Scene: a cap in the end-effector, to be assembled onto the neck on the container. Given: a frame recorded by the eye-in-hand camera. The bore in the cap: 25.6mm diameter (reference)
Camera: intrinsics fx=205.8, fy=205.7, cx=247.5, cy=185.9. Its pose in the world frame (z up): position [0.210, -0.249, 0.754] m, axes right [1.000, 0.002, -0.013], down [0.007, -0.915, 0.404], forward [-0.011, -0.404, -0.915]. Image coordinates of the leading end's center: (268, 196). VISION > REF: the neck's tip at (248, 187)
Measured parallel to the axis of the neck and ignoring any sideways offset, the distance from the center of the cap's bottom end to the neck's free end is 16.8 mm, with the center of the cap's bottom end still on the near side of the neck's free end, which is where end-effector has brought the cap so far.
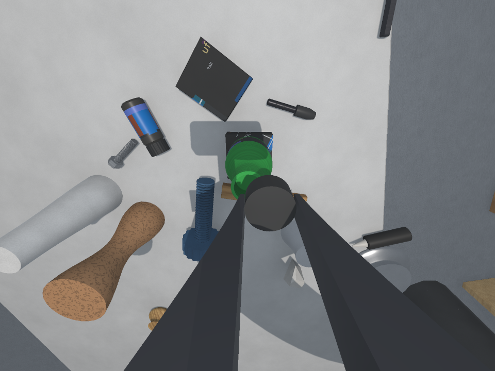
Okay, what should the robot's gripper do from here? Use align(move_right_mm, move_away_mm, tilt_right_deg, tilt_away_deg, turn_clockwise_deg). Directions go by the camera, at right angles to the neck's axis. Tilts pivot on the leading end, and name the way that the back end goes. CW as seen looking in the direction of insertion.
align(-12.8, 1.0, 0, 0, 0)
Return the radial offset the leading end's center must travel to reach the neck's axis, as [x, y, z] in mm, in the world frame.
[-12.7, -2.0, 0.0]
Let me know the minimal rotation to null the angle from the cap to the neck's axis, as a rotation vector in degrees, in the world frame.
[0, 0, 0]
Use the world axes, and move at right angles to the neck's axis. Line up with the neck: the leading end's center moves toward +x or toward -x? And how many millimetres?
-x, 13 mm
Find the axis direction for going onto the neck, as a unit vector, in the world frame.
[0.00, 0.00, -1.00]
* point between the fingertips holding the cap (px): (268, 202)
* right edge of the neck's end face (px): (265, 186)
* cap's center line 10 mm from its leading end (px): (269, 203)
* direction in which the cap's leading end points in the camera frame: [0.02, -0.40, 0.91]
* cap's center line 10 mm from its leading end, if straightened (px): (269, 203)
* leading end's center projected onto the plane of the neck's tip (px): (266, 185)
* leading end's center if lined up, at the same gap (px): (247, 198)
